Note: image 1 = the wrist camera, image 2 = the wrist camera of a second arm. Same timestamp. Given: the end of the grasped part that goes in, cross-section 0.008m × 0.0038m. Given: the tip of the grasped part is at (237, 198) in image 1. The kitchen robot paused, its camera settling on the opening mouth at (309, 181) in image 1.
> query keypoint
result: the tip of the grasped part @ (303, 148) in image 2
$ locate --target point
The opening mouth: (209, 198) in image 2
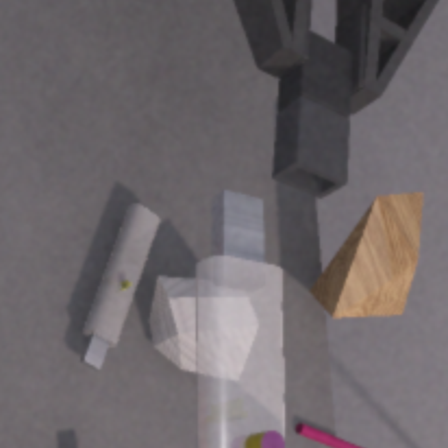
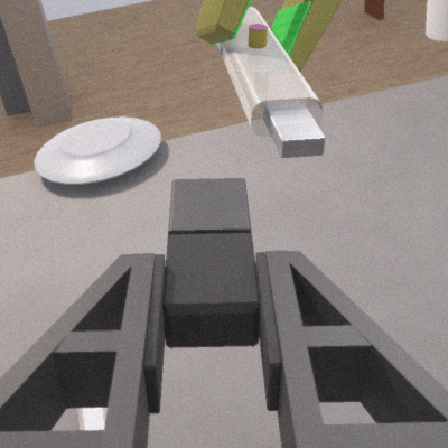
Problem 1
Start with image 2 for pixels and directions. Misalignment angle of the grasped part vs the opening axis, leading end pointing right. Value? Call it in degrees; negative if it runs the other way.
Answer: 7
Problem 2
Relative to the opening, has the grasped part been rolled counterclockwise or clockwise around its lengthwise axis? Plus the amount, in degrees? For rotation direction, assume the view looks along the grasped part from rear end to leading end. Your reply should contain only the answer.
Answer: Counterclockwise, 1°
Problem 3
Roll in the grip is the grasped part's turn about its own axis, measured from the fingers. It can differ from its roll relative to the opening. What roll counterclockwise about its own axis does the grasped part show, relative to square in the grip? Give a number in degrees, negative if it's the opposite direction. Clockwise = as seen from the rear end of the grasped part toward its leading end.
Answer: -31
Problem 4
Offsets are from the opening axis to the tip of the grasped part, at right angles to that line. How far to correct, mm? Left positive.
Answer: 17 mm
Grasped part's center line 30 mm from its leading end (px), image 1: (240, 377)
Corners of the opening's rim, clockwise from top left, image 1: (281, 178), (298, 167), (337, 184), (320, 194)
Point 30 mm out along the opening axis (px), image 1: (300, 339)
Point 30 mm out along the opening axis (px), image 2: (207, 113)
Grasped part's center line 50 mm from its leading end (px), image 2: (250, 49)
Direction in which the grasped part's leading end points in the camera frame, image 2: [0.13, 0.50, -0.85]
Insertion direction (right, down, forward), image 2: [0.01, 0.52, -0.85]
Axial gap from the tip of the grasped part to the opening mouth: 0.010 m
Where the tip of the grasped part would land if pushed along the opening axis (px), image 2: (313, 181)
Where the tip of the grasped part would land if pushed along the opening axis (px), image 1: (242, 141)
